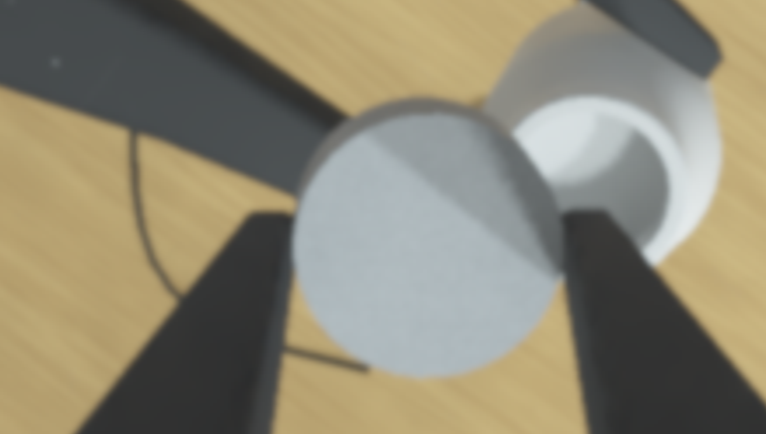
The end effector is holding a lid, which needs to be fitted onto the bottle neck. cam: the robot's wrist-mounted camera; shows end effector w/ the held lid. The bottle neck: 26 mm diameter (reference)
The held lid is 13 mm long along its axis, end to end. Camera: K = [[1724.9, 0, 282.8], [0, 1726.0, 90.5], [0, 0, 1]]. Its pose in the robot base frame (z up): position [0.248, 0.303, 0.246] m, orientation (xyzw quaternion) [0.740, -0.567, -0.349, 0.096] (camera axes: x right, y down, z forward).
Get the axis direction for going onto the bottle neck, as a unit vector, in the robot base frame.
[-0.46, 0.11, -0.88]
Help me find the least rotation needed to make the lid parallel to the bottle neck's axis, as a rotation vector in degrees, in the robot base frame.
[-10, -4, 5]
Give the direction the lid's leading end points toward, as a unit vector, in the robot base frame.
[-0.50, 0.30, -0.82]
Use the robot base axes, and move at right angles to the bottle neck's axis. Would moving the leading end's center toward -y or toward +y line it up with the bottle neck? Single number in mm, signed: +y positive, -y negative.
-18
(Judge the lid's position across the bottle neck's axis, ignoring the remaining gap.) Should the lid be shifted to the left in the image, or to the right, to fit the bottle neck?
It should be shifted to the right.
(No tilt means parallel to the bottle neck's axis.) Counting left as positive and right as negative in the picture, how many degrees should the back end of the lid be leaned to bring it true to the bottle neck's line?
11.8°
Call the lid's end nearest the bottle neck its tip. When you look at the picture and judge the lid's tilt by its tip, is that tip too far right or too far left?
The tip is too far left.
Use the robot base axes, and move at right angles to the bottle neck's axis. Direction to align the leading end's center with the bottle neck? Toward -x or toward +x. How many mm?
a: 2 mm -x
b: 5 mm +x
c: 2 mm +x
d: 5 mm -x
b
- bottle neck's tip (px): [588, 191]
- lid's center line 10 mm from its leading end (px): [426, 240]
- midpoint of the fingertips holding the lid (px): [426, 239]
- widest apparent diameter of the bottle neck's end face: 192 px
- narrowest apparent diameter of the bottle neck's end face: 183 px
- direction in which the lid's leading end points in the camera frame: [0.01, -0.15, 0.99]
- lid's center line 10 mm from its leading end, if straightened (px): [409, 240]
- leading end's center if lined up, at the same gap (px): [582, 224]
